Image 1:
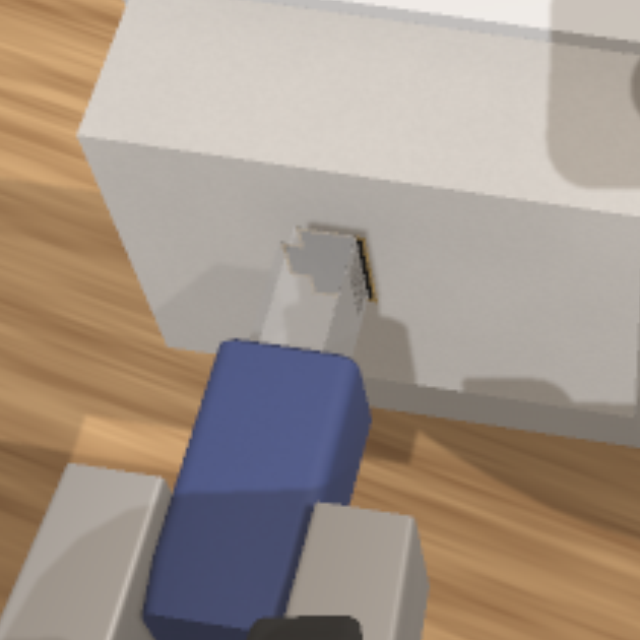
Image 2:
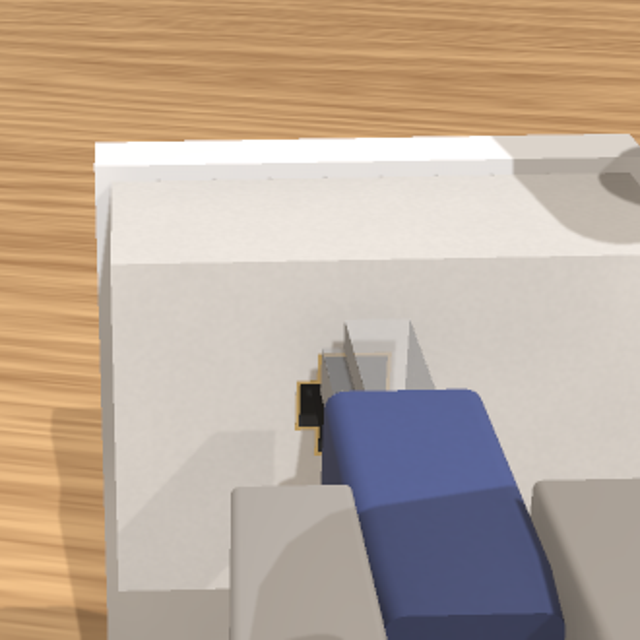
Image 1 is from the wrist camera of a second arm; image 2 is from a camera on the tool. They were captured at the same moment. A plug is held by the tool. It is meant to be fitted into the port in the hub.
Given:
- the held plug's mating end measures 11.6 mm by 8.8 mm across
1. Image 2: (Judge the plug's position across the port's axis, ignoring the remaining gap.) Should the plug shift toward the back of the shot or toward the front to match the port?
Toward the back
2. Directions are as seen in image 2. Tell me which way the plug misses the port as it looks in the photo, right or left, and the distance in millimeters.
Right, 3.3 millimeters
